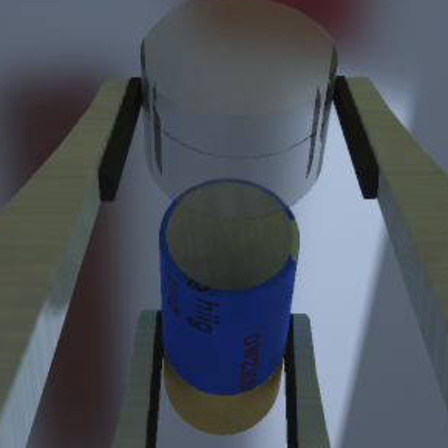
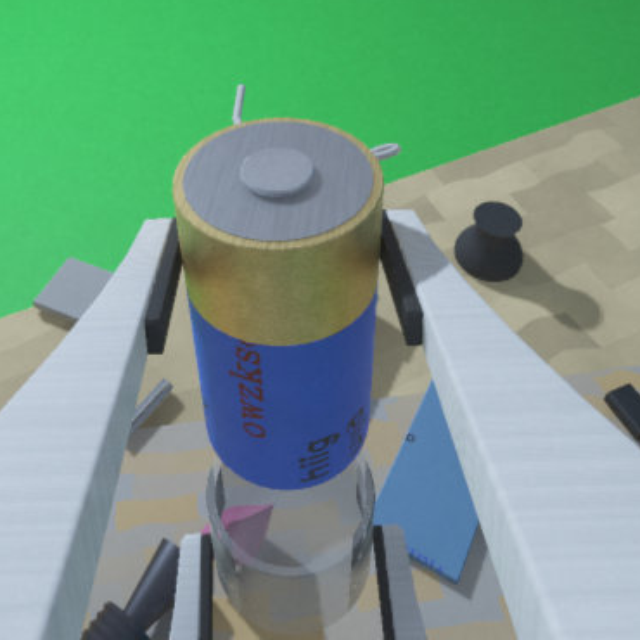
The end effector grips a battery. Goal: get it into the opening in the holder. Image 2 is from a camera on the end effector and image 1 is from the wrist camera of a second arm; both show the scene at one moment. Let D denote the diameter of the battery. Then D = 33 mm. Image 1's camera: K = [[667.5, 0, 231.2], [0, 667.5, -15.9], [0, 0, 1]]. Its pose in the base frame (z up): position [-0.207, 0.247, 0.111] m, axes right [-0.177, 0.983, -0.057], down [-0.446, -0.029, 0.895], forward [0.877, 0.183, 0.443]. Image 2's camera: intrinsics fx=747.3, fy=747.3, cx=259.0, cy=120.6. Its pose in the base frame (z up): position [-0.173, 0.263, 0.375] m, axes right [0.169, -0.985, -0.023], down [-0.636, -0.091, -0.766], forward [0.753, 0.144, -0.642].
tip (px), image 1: (229, 232)
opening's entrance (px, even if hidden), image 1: (234, 147)
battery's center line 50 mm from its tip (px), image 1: (223, 350)
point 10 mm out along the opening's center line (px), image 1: (232, 179)
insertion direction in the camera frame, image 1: [0.04, -0.85, -0.53]
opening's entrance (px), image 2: (290, 488)
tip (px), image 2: (287, 412)
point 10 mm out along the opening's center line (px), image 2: (289, 462)
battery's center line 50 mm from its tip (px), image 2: (279, 227)
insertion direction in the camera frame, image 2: [0.05, 0.83, 0.56]
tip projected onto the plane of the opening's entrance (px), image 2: (290, 488)
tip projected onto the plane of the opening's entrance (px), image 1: (234, 147)
